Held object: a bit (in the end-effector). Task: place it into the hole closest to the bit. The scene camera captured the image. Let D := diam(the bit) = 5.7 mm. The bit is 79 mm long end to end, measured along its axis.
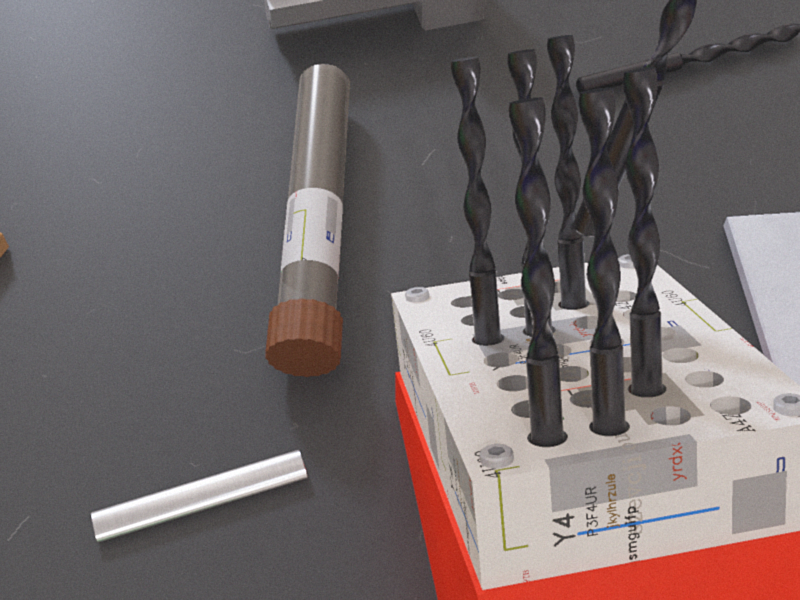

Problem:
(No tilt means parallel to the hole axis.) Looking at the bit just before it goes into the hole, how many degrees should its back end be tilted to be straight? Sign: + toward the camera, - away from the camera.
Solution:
-11°
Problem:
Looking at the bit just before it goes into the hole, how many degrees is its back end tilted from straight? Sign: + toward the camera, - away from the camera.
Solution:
+11°
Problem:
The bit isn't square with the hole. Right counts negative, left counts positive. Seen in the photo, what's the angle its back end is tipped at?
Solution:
-23°
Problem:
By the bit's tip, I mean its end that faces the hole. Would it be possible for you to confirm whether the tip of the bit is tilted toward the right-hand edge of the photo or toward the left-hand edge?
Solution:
It is tilted toward the left-hand edge.
